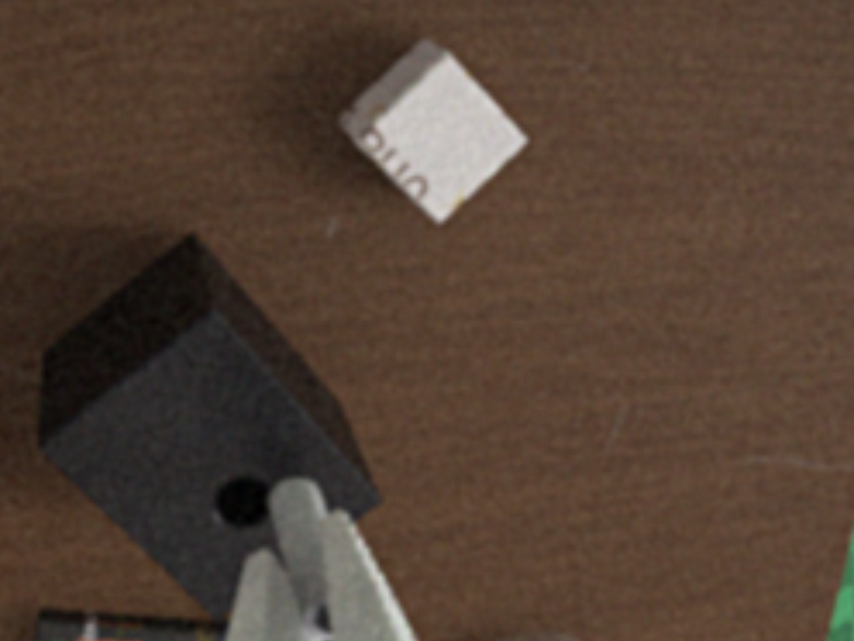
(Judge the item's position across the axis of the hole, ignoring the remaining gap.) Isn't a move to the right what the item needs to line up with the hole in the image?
No
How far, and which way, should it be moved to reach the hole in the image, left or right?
7.4 mm left
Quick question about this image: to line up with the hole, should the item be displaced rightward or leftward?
It should be displaced leftward.
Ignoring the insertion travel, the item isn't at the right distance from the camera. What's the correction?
Move it farther from the camera.
